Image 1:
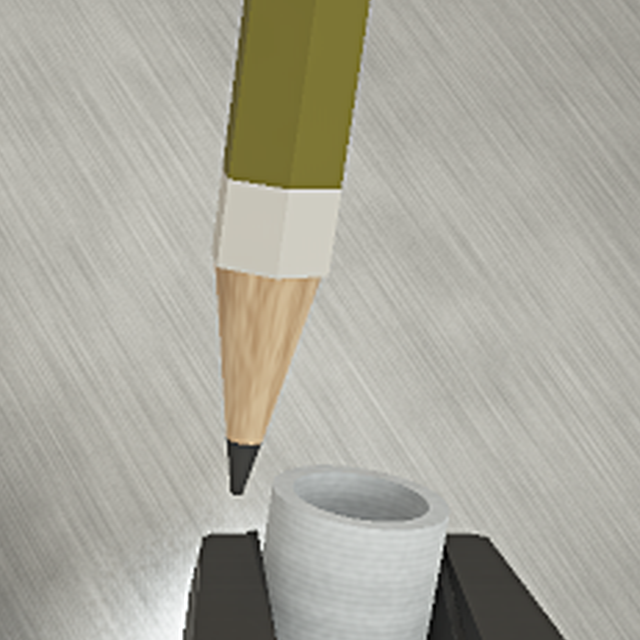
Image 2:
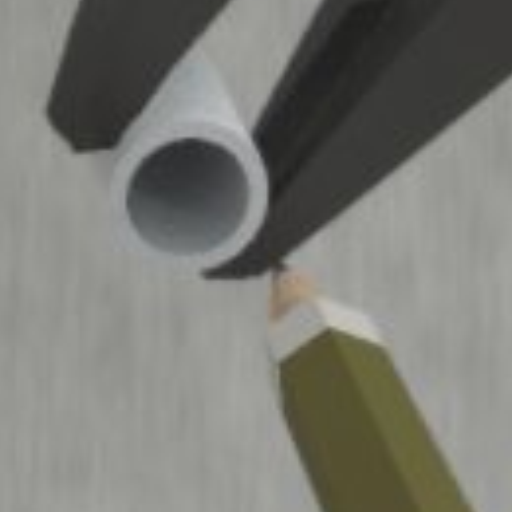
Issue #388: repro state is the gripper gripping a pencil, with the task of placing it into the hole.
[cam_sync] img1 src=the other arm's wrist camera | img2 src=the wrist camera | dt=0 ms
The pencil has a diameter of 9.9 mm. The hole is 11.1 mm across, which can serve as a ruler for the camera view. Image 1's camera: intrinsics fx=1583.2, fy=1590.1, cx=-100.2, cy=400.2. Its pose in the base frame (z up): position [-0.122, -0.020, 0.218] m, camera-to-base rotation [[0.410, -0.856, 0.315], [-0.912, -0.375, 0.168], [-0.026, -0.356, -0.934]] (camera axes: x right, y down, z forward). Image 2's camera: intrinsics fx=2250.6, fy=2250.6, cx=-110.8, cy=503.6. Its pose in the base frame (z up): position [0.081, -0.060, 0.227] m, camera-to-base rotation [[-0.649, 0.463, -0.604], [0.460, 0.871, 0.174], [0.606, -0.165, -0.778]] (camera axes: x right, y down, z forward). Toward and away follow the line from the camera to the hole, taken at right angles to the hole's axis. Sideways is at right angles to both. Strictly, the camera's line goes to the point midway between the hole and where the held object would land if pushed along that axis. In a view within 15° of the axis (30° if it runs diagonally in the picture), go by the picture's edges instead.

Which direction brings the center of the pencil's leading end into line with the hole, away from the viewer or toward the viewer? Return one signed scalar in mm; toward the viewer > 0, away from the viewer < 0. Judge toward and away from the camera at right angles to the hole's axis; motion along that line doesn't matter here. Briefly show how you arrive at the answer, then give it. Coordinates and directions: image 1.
Image 1: leading end at (236, 493), hole at (360, 496)
Image 2: leading end at (278, 266), hole at (188, 197)
Let g be the gap along the axis, d the offset away from image 1's camera, and s the offset to the right in image 1
s ≈ -9.9 mm
In image 1 it looks -1.5 mm out along the axis: 0.94 g + 0.34 d + 0.01 s = -1.5
In image 2 it looks 5.3 mm across the axis (right is positive): -1.0 d - 0.08 s = 5.3
Solving: g = 0.1 mm, d = -4.5 mm
Final answer: -4.5
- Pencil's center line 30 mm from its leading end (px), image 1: (287, 128)
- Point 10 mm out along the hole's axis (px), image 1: (379, 381)
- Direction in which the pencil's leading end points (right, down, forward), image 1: [-0.06, 0.95, 0.31]
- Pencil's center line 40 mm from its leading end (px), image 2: (367, 456)
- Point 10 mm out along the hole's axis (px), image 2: (203, 236)
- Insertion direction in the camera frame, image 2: [-0.01, -0.45, 0.89]
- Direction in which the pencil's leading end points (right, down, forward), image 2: [-0.01, -0.45, 0.89]
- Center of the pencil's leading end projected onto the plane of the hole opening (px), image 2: (278, 265)
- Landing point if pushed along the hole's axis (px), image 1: (236, 495)
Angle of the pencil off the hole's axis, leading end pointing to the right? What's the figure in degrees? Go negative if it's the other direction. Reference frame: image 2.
0
